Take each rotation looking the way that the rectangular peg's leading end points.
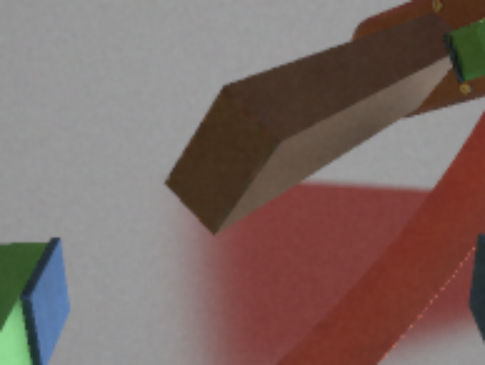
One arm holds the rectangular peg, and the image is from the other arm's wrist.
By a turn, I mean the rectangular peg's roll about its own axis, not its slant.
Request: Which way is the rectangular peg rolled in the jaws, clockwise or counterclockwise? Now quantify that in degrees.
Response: clockwise, 31°
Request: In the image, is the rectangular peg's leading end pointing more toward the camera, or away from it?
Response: toward
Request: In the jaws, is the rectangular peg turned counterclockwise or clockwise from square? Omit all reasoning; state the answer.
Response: clockwise
